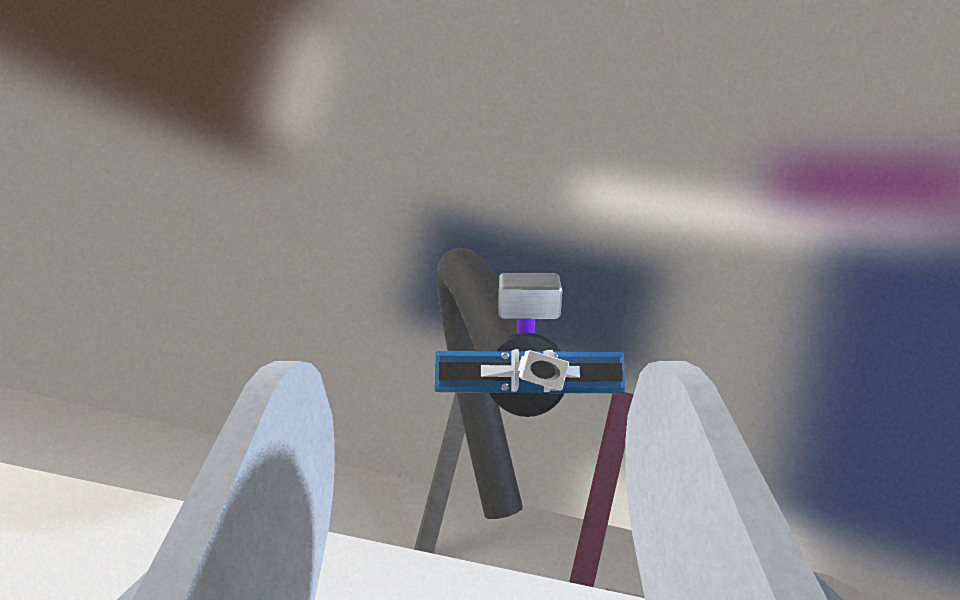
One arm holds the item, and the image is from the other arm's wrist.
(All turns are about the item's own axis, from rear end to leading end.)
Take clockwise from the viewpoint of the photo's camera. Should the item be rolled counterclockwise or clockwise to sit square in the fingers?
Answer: Counterclockwise

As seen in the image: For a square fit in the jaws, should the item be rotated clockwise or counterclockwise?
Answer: Counterclockwise
